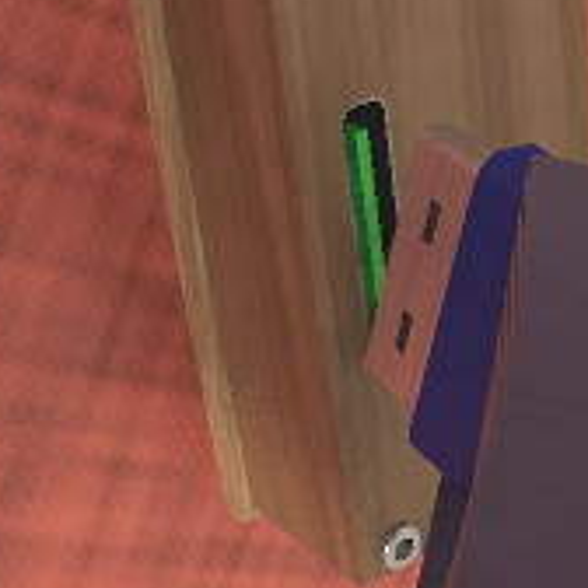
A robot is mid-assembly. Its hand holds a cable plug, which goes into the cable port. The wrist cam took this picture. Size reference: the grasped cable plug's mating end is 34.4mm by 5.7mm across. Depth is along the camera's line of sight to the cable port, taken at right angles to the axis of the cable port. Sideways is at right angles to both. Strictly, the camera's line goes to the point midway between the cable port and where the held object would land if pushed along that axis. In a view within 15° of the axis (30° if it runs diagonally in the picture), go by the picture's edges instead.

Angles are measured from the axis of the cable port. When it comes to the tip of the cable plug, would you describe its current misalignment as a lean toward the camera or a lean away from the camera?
Toward

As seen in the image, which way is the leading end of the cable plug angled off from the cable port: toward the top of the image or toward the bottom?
top

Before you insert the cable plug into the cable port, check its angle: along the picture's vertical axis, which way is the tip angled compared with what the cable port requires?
Up

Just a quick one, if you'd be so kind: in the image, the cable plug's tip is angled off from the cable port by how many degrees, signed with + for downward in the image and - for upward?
-10.8°

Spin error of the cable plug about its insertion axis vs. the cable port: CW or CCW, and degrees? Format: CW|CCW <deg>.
CW 11.5

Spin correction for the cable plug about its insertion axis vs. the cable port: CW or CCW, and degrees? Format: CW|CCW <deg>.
CCW 11.5

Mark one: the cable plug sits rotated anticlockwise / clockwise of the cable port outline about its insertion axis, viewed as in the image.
clockwise
